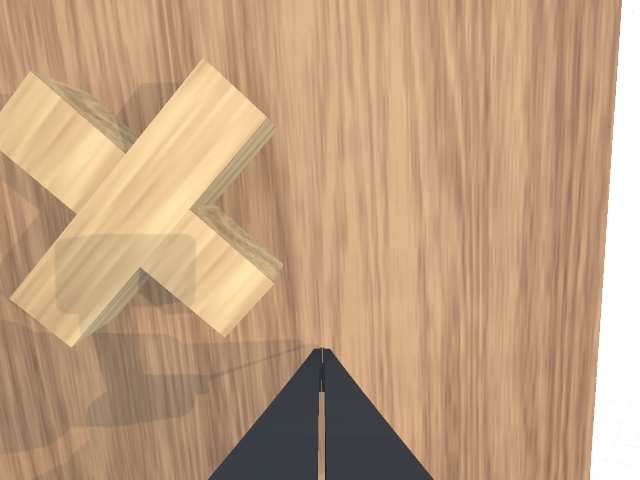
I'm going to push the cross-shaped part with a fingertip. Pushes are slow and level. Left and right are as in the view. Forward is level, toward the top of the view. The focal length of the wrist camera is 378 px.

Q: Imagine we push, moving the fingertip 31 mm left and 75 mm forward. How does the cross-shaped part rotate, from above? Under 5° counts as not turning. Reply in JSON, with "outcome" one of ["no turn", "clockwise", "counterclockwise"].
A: {"outcome": "counterclockwise"}

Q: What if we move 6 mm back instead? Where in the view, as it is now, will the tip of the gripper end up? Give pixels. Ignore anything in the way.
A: (322, 363)
